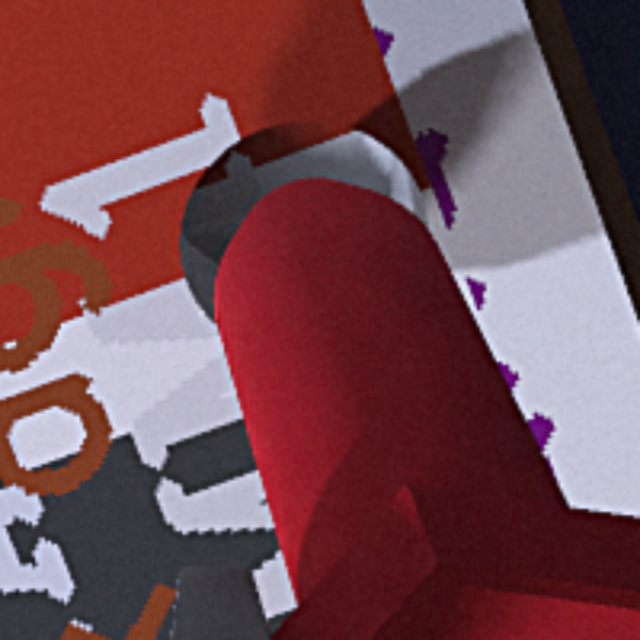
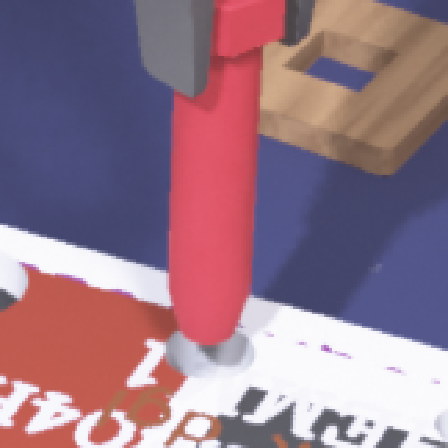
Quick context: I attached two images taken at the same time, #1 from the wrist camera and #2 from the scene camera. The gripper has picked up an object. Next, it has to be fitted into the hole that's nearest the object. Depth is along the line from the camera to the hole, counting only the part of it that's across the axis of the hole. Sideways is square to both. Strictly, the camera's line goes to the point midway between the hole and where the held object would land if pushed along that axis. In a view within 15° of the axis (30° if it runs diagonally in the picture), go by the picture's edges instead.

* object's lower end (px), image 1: (313, 251)
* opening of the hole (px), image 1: (304, 240)
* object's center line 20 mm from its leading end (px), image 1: (366, 386)
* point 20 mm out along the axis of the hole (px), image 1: (354, 371)
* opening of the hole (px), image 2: (209, 351)
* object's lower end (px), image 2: (207, 327)
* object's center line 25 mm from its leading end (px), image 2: (213, 187)
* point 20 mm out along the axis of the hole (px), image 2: (214, 241)
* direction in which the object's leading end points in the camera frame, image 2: [-0.05, 0.83, 0.56]
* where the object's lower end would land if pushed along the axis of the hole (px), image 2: (206, 349)
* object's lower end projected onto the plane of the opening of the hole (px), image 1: (304, 228)

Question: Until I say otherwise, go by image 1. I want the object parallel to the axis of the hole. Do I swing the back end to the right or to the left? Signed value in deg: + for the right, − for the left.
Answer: 0

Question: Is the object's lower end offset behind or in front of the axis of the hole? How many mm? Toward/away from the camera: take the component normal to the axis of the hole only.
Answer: 0.7 mm in front

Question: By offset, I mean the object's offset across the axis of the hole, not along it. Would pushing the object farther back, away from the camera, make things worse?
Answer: No
